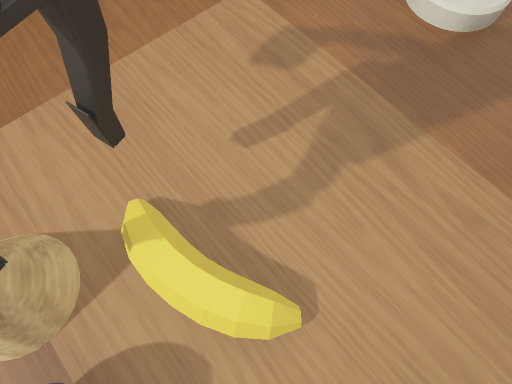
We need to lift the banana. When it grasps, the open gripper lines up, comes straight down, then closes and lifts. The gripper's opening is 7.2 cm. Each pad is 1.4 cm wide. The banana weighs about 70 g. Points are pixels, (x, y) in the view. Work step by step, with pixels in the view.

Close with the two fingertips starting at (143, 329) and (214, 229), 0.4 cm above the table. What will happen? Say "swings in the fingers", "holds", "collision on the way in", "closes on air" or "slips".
Way in: clear.
The fingers overlap it by 2.5 cm from their tips.
Width at the pads: 3.4 cm
Once gripped, the pads press on it head-on.
Weight: about 70 g
Center of mass: (194, 275), 1.0 cm horizontally from the middle of where it's gripped
The pads can hold that.
Answer: holds
